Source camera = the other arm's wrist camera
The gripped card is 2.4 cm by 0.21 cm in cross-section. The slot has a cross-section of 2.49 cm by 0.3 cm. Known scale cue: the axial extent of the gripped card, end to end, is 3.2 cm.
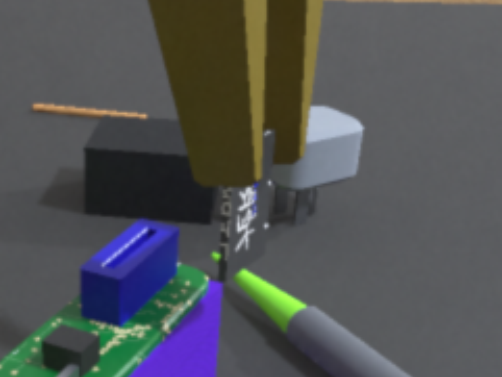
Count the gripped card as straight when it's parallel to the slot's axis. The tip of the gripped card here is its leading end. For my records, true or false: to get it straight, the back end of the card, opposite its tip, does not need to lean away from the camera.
True
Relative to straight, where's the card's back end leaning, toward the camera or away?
It's leaning away from the camera.
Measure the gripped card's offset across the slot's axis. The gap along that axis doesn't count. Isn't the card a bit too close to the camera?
Yes
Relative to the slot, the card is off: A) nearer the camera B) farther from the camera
A
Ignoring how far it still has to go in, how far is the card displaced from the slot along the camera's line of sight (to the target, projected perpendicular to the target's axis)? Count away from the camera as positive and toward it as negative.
-11.6 mm
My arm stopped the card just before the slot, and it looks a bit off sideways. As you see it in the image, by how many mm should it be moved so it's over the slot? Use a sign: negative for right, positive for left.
+28.3 mm
